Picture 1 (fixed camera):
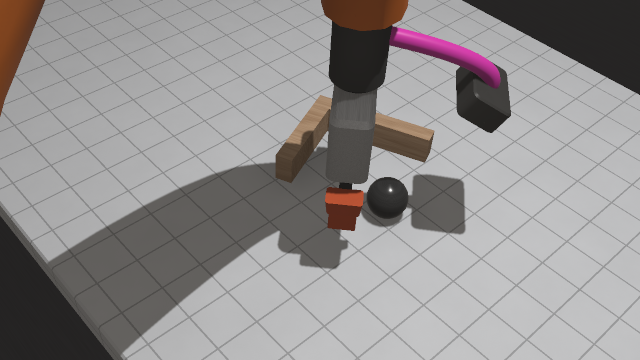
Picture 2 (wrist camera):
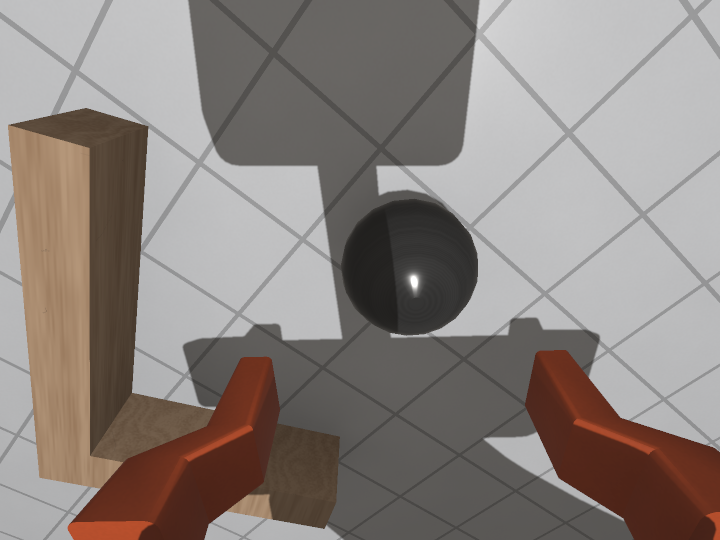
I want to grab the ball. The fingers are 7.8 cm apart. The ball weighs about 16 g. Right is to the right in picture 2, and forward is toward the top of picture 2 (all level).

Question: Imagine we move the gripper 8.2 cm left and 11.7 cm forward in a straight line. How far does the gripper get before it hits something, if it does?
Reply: About 3.6 cm
